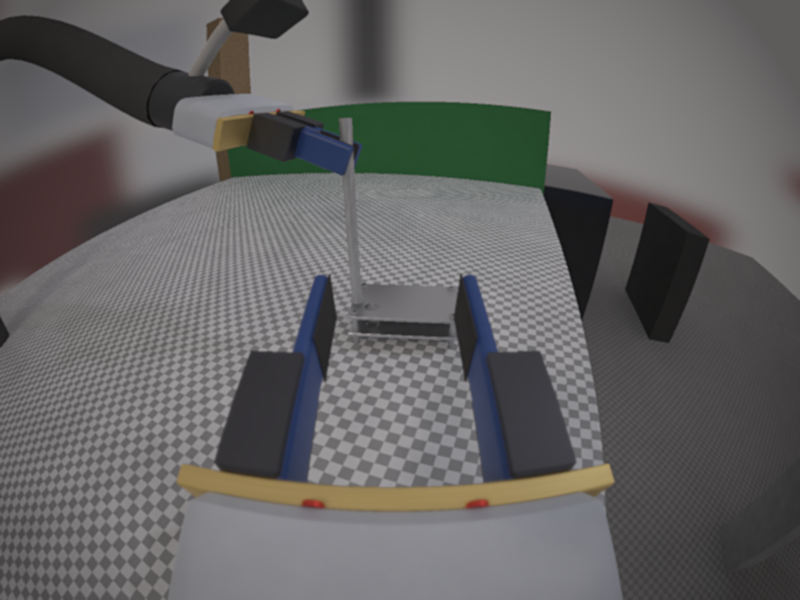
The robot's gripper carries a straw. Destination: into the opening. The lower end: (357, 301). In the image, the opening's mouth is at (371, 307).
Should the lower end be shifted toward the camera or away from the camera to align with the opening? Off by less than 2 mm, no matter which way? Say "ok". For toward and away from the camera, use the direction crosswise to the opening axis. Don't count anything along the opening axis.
toward
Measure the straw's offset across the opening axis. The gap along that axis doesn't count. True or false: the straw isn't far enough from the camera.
False
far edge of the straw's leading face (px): (357, 298)
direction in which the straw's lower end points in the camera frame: [0.01, 0.84, 0.54]
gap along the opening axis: 1 mm
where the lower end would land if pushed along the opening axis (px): (357, 302)
